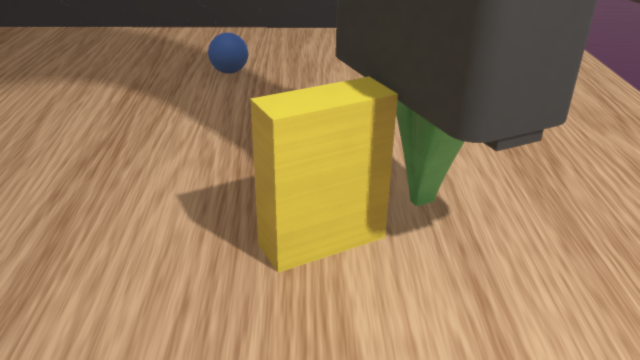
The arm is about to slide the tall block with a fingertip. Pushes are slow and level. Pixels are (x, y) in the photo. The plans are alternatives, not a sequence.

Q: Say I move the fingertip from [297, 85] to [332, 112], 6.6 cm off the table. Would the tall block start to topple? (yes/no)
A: yes

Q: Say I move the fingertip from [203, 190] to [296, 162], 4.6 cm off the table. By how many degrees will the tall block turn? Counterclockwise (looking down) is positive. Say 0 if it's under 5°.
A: 0

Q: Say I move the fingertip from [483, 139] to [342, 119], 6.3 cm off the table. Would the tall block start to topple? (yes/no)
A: yes
